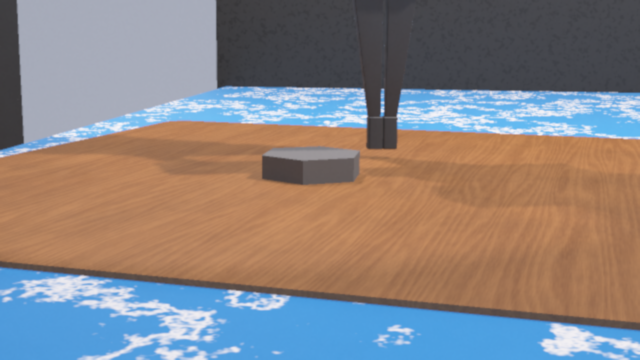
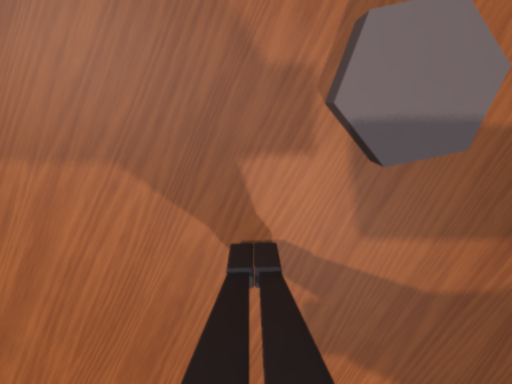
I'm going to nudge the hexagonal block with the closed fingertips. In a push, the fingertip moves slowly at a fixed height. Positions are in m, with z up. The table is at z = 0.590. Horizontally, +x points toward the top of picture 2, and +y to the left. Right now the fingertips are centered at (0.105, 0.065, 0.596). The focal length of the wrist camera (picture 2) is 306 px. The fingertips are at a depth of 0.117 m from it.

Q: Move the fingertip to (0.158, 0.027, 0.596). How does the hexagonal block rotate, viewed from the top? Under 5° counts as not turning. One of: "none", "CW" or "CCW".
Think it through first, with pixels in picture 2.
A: The push goes from (253, 251) to (365, 105).
In picture 2, it goes mostly up.
The center of mass is at (411, 85).
The push's line passes left of the center of mass.
Pushing up, left of the center of mass, turns it clockwise.
Answer: CW

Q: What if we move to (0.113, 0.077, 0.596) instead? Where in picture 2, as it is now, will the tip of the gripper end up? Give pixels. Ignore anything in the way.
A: (221, 231)
